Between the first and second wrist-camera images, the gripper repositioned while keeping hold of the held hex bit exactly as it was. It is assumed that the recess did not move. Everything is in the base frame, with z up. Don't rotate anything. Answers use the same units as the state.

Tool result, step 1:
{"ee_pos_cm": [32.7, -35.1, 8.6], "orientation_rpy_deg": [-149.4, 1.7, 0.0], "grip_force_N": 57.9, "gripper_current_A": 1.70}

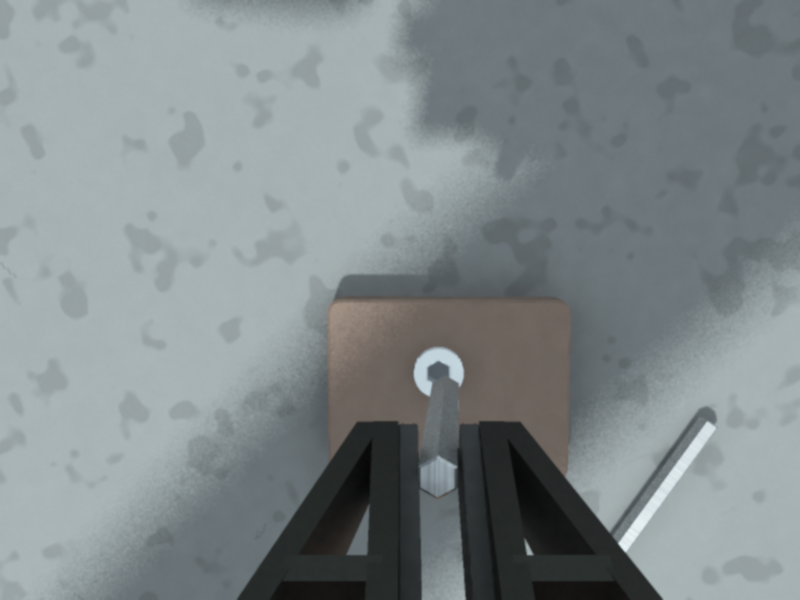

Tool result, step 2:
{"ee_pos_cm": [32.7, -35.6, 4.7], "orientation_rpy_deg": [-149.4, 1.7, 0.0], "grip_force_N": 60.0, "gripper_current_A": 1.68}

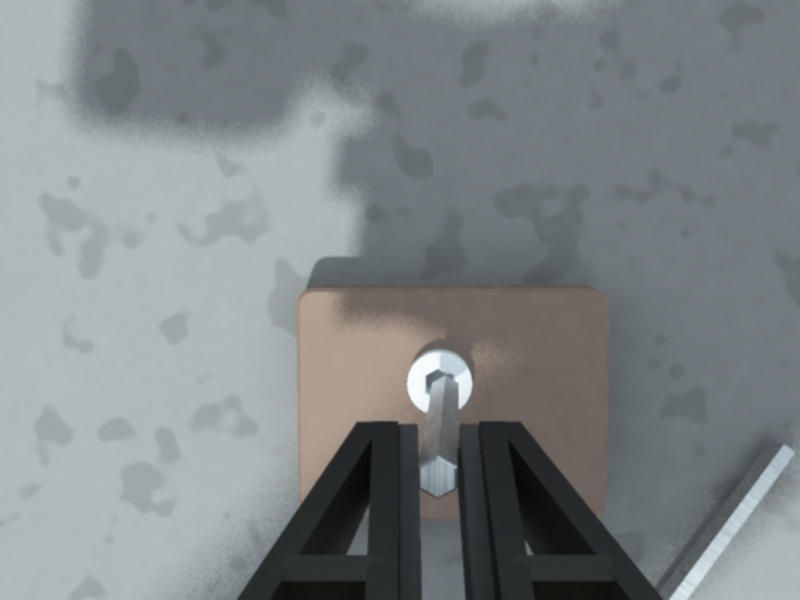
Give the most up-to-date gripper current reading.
1.68 A
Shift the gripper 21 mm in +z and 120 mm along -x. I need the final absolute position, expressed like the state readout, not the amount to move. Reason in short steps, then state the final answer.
Now at [32.7, -35.6, 4.7]
Move by [-12.0, 0.0, 2.1]
x: 32.7 - 12.0 = 20.7
y: -35.6 + 0.0 = -35.6
z: 4.7 + 2.1 = 6.8
Answer: [20.7, -35.6, 6.8]
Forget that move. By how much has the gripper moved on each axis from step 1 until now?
[0.0, -0.5, -3.9]
